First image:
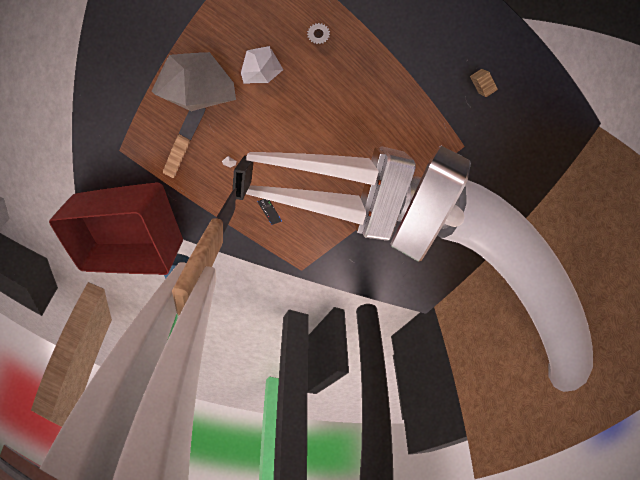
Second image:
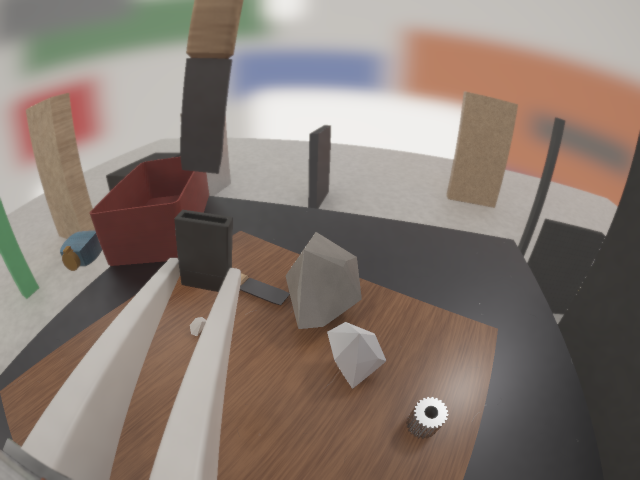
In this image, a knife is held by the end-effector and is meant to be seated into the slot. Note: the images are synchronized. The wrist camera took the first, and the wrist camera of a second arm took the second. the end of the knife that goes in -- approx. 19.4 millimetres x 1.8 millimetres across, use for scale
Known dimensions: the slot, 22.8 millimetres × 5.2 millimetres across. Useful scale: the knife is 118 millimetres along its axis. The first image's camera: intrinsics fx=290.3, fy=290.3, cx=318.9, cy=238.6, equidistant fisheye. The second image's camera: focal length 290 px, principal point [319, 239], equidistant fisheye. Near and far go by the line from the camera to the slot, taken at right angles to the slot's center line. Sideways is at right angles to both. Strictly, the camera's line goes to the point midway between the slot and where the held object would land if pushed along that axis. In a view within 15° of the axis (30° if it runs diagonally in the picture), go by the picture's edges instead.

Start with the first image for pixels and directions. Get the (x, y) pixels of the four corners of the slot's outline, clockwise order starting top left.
[236, 172], [242, 173], [240, 197], [234, 196]
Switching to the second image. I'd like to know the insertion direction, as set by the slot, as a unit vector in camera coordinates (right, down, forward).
[-0.18, 0.85, 0.50]
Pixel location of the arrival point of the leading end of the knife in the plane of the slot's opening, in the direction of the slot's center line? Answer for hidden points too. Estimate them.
[200, 220]
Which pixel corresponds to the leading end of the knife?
[200, 171]
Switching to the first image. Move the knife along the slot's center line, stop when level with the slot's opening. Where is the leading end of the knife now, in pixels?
[241, 186]
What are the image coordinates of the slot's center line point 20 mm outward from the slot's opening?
[233, 194]
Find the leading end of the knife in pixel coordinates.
[235, 198]
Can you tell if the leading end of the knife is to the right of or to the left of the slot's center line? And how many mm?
2.9 mm right
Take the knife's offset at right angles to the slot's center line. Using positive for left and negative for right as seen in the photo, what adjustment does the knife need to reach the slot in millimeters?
+2.9 mm
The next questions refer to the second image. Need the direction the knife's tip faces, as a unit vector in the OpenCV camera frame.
[-0.18, 0.85, 0.49]
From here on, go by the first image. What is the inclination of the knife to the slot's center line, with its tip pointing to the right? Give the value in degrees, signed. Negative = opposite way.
1
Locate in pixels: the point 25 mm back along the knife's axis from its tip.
[227, 212]
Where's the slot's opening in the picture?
[238, 185]
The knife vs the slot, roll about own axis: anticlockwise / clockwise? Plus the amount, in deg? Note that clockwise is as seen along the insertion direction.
1 degree anticlockwise
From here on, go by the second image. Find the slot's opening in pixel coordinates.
[203, 217]
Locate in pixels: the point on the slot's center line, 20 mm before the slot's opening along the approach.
[203, 178]
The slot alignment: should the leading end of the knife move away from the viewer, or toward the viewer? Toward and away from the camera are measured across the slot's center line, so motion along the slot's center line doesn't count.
away
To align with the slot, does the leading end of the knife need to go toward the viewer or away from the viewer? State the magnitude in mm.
2.5 mm away
